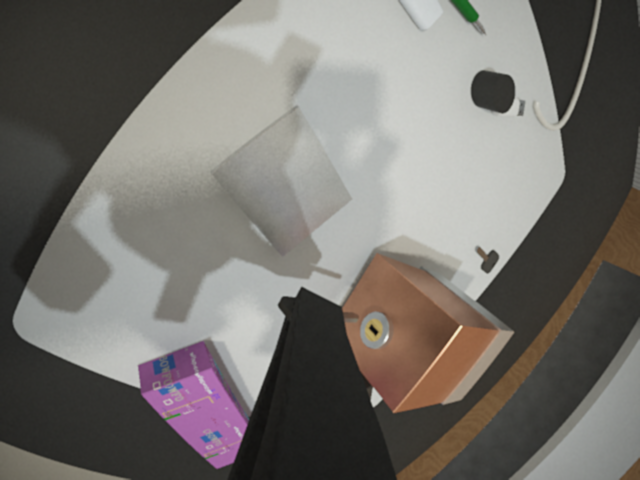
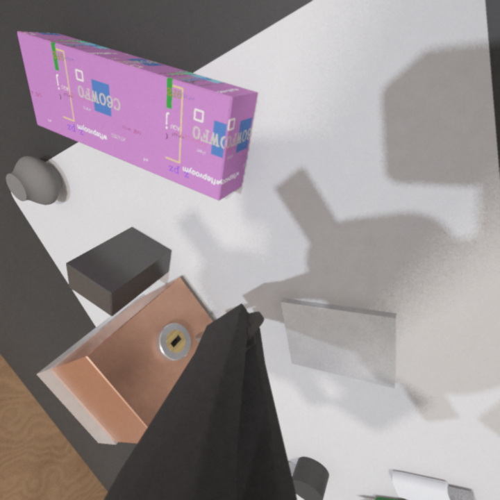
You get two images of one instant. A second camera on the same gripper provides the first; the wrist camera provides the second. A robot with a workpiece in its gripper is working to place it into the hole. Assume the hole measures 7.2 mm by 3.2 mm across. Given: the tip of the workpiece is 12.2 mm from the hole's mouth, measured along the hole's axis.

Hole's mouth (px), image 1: (373, 330)
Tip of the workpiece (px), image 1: (356, 316)
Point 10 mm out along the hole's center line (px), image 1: (361, 328)
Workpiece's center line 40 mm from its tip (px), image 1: (301, 314)
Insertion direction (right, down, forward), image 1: [0.73, 0.28, 0.62]
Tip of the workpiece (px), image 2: (197, 336)
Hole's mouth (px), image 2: (176, 341)
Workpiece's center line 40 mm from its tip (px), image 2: (242, 330)
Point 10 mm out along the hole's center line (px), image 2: (186, 338)
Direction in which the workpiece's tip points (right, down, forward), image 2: [-0.62, 0.27, 0.74]
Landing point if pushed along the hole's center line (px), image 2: (185, 340)
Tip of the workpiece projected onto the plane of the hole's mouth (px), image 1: (372, 319)
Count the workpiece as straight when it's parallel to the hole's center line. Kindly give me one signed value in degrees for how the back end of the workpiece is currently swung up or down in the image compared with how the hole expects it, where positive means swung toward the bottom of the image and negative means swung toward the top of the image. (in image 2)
+4.3°
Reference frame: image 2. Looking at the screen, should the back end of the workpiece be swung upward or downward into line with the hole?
upward
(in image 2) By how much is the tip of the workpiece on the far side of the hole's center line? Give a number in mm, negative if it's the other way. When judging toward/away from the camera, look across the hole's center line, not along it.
6.0
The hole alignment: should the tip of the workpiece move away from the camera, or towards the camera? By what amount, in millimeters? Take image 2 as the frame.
Towards, 6.0 mm
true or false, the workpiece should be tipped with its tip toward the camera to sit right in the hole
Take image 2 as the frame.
true
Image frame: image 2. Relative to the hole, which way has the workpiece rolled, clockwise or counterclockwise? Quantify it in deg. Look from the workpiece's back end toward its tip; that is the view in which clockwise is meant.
Counterclockwise, 0.5°
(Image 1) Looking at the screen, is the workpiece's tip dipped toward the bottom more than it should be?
No
